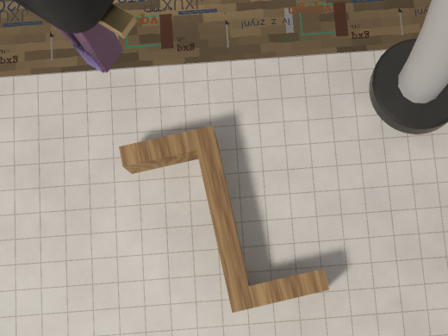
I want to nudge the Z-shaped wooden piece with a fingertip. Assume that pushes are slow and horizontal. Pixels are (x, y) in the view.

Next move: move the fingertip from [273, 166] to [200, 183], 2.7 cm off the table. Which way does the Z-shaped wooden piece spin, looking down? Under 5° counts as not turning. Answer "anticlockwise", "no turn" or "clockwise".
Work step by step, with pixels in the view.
In the view, it goes mostly left.
The center of mass is at [223, 219].
The push's line passes above the center of mass.
Pushing left, above the center of mass, turns it counterclockwise.
Answer: anticlockwise
